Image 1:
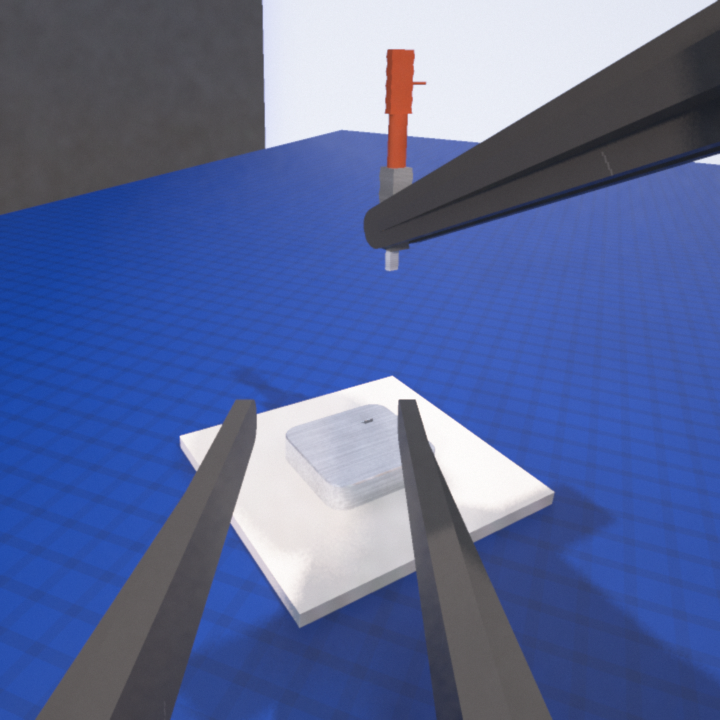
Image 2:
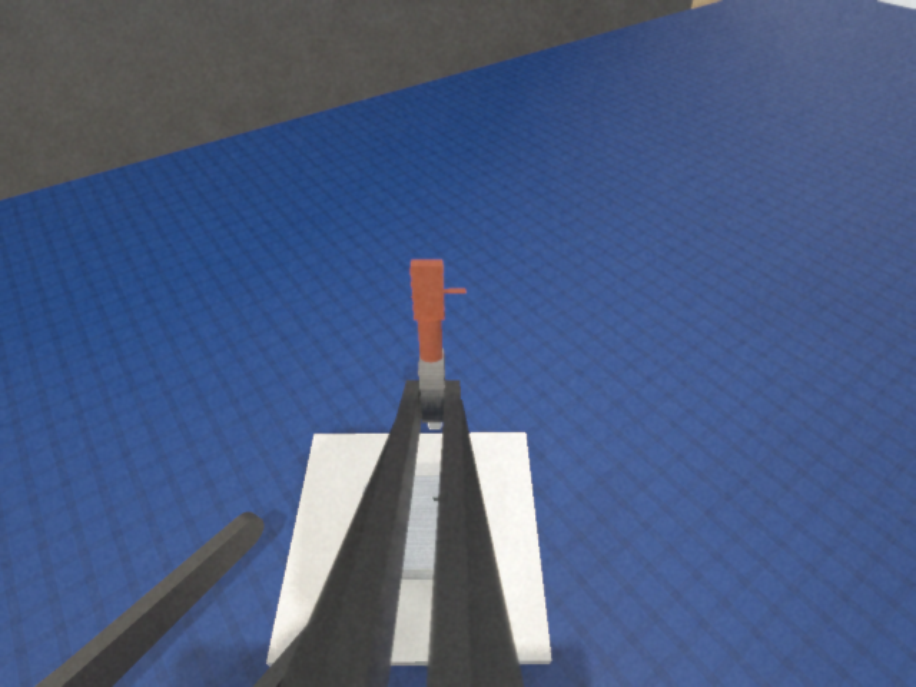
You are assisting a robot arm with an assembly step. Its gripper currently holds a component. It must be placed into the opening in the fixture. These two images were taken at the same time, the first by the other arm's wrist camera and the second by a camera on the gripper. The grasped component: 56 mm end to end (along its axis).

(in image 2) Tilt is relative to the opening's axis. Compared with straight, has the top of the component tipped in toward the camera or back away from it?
It has tipped 3 degrees back away from the camera.

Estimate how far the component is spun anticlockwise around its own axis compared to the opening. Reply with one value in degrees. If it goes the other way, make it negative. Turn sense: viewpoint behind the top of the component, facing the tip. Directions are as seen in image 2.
0

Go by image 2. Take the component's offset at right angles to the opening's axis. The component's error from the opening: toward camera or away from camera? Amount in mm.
Toward camera, 6.5 mm.

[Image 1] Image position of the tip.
x=392, y=269

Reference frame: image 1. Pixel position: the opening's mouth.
x=367, y=421

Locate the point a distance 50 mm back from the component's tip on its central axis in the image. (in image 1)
x=399, y=77

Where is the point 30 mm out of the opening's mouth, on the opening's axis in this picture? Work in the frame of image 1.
x=373, y=339

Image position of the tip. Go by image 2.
x=435, y=427

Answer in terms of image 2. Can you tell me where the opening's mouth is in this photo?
x=438, y=498

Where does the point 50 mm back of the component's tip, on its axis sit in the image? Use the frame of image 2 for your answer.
x=427, y=286

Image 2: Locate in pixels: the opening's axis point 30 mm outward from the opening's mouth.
x=436, y=454

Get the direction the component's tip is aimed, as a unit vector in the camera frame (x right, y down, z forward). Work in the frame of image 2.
[0.00, 0.73, 0.69]

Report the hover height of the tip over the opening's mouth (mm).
54.7 mm

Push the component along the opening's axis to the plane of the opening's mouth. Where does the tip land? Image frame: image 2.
x=439, y=515

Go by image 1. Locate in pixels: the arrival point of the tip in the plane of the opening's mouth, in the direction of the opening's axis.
x=380, y=430
